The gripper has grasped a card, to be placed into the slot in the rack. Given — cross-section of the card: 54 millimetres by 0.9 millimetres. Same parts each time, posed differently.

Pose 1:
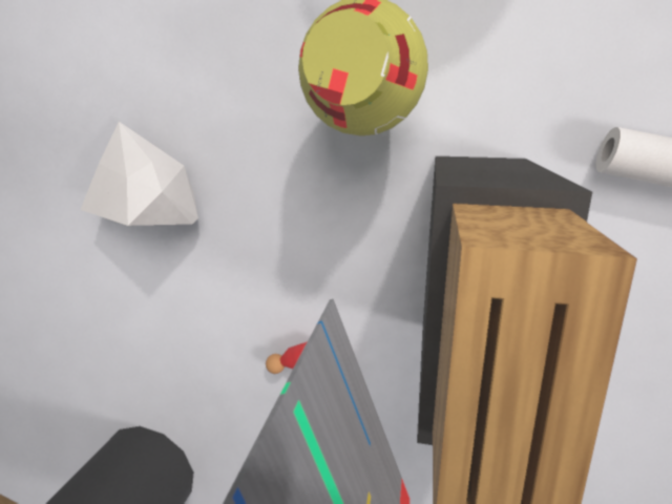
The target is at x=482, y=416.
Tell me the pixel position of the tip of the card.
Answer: x=372, y=405

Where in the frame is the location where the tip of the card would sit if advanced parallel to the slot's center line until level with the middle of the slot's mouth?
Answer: x=373, y=402

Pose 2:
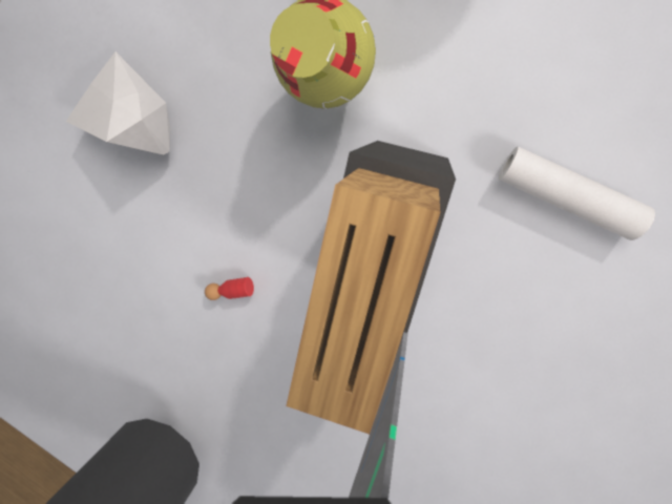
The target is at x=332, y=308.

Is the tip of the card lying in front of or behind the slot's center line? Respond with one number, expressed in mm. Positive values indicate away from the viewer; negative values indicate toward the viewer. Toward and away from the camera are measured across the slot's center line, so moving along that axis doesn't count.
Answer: 6.9

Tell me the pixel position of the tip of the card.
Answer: x=372, y=432

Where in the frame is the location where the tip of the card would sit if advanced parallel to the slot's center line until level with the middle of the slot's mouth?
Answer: x=388, y=349
